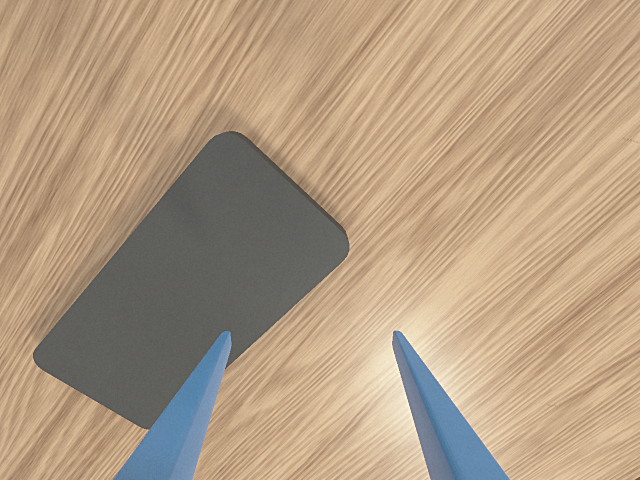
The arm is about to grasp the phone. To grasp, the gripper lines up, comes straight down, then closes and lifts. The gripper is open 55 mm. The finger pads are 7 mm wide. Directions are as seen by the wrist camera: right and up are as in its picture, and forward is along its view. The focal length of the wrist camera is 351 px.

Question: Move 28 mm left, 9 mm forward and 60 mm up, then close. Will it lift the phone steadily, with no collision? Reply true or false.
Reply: false

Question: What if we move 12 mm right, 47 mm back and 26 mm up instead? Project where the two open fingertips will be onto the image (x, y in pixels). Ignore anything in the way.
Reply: (231, 276) and (498, 276)

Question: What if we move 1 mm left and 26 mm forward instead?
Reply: (243, 321) and (376, 320)
